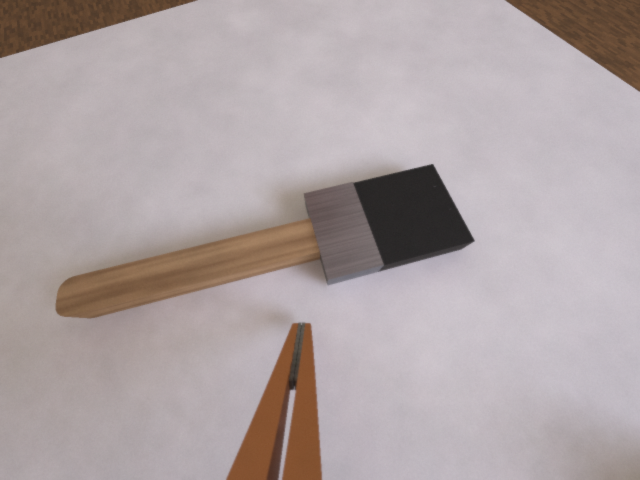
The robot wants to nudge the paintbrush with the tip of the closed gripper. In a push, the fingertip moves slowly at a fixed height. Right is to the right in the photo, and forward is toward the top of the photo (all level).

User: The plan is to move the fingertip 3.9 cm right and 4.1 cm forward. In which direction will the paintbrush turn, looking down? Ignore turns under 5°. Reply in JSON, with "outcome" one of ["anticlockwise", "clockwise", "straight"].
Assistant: {"outcome": "anticlockwise"}
